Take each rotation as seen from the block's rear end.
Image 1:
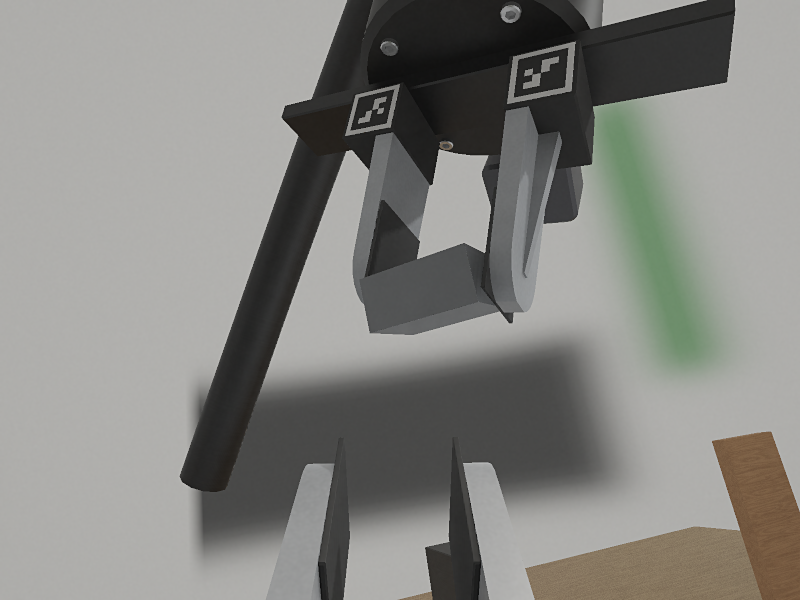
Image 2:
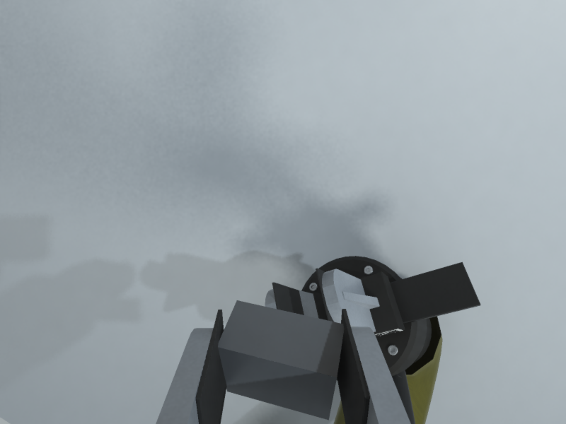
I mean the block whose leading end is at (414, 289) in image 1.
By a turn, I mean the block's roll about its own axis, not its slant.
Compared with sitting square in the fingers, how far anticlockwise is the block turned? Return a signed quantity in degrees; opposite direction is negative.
-15
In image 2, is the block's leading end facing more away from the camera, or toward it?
Away
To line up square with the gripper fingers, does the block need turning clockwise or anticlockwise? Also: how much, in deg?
15 deg anticlockwise
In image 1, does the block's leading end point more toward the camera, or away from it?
Toward
